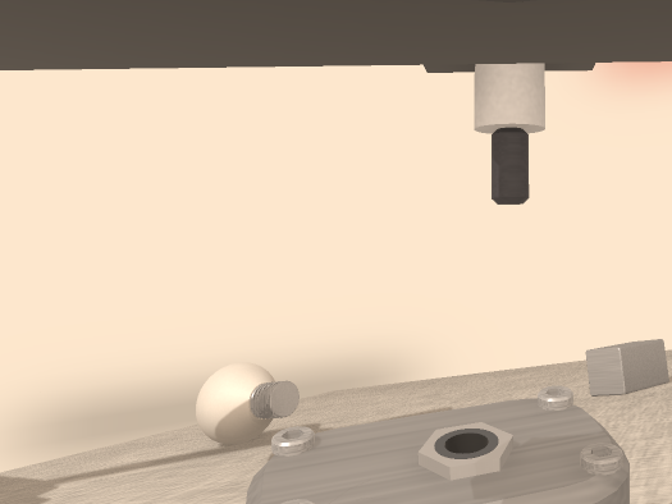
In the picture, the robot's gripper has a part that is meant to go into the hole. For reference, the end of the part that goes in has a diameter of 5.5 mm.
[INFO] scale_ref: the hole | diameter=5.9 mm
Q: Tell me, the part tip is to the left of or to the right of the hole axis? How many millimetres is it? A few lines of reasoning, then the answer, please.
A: Tip at [510, 204], hole at [466, 443]
Gap along the axis ≈ 30.3 mm
Pushed straight in, it lands at [512, 410]
Its miss has a component of 46.6 px to the right
Scale that way ≈ 7.21 px/mm
Offset = 46.6 / 7.21 = 6.5 mm
So: Right, 6.5 mm
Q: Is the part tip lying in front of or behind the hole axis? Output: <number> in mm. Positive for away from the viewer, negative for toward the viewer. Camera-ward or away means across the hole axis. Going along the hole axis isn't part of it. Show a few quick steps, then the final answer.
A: Tip at [510, 204], hole at [466, 443]
Gap along the axis ≈ 30.3 mm
Pushed straight in, it lands at [512, 410]
Its miss has a component of 29.6 px away from the viewer
Scale that way ≈ 3.23 px/mm
Offset = 29.6 / 3.23 = 9.2 mm
So: 9.2
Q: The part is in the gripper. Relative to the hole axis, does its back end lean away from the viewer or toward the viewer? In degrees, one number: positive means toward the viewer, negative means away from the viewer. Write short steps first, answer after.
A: If it were straight, the part would be seen about 80° from end-on
It's seen about 94° from end-on
Its back end leans 94 - 80 = 14° away from the viewer, so its tip points toward the viewer
So: -14
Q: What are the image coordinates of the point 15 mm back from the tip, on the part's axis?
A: [509, 102]
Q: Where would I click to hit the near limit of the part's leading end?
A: [510, 203]
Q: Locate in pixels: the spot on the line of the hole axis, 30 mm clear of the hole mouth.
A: [463, 220]
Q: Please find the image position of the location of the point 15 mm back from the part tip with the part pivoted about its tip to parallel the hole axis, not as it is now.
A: [508, 101]
